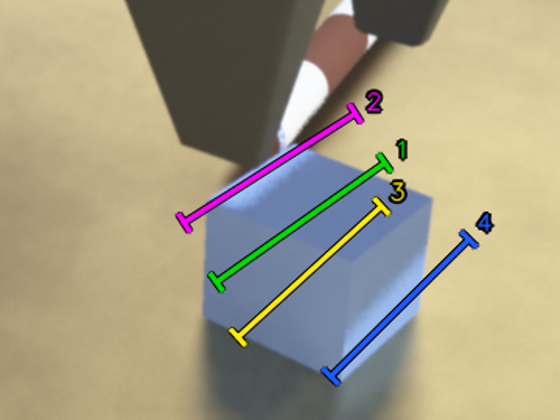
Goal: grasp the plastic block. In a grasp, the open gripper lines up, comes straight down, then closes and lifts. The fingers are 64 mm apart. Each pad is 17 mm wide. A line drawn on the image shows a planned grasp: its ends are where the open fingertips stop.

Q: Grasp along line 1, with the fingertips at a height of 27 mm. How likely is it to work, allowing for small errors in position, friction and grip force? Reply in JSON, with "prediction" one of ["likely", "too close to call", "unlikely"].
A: {"prediction": "likely"}
